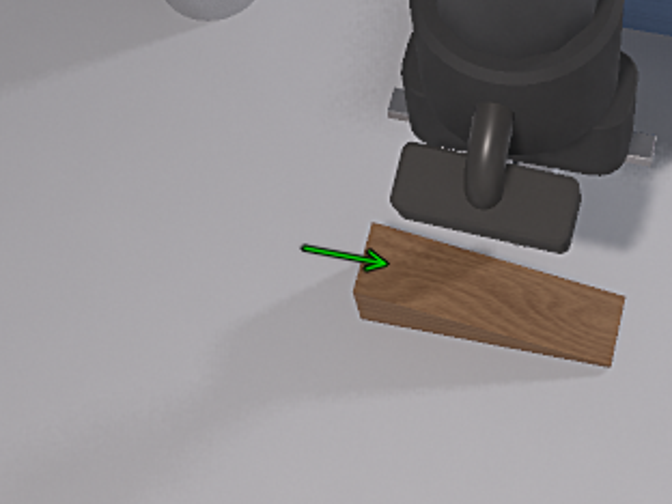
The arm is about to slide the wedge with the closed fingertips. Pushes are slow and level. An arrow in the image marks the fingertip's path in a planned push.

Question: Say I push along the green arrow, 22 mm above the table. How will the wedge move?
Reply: It slides along with almost no turn.
